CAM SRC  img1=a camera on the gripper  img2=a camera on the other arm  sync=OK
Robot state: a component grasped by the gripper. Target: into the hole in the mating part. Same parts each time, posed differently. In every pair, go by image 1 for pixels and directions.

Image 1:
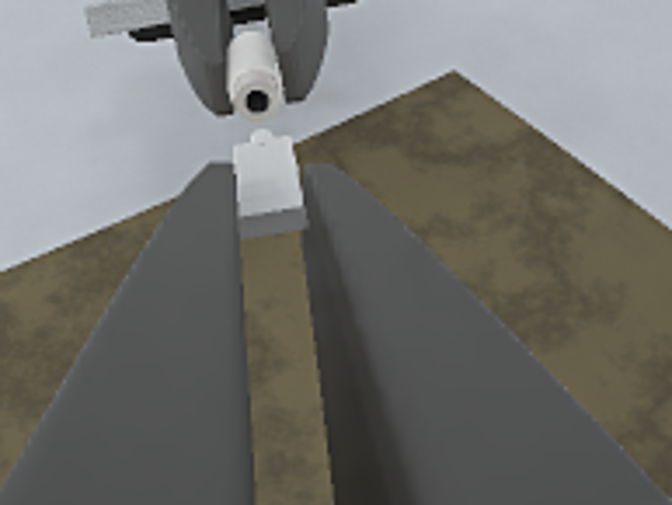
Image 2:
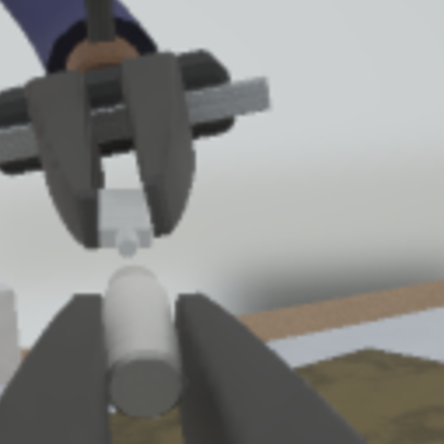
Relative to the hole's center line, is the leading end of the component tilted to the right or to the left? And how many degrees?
0 degrees
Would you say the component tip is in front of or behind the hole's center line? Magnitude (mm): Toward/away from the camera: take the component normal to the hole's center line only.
0 mm
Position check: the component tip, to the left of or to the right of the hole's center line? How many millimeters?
0 mm
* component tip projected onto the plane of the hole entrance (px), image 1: [257, 101]

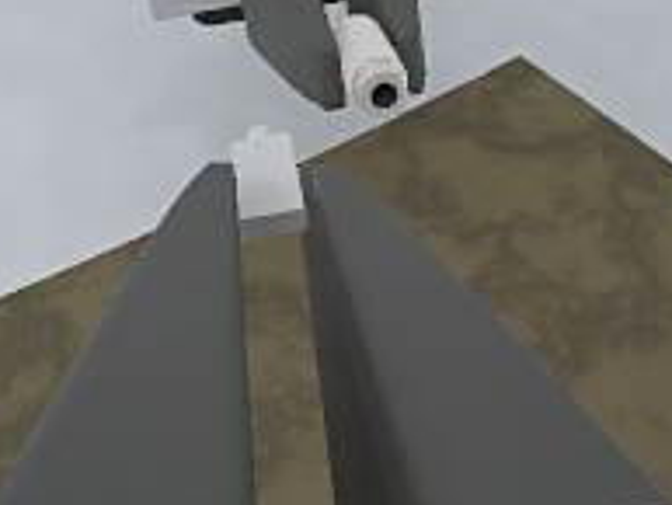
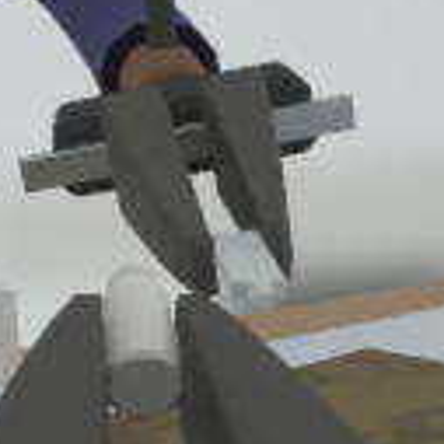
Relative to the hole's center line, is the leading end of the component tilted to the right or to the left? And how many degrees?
left, 1 degree
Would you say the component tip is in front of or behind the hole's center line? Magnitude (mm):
0 mm
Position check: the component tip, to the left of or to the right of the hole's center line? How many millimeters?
left, 29 mm
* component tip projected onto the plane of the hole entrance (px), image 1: [259, 134]
